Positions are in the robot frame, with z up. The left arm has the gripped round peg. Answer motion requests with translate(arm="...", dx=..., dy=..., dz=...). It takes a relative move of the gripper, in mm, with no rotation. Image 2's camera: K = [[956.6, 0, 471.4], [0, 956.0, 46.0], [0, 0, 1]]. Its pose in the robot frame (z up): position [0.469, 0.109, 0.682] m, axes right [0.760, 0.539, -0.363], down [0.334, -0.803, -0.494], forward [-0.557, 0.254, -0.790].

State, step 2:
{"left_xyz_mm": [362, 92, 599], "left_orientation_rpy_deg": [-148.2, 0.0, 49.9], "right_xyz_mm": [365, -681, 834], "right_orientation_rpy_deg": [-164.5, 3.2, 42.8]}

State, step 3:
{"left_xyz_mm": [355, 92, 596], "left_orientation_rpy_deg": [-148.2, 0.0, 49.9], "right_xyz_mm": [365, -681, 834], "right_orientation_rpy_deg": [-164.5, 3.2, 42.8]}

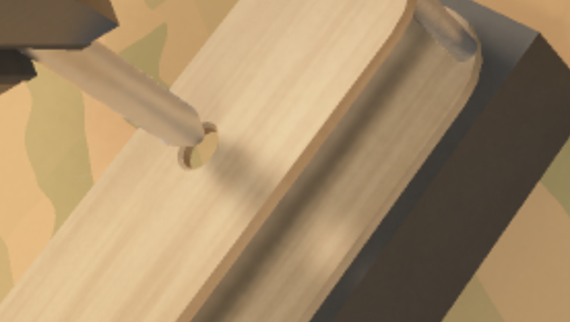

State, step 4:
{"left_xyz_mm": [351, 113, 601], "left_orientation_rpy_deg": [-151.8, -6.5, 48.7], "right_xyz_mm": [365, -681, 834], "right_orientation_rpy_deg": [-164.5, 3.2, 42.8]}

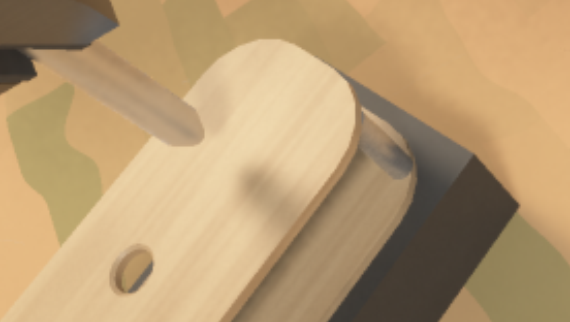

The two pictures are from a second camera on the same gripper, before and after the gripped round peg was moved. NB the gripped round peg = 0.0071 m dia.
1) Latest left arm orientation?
[-151.8, -6.5, 48.7]
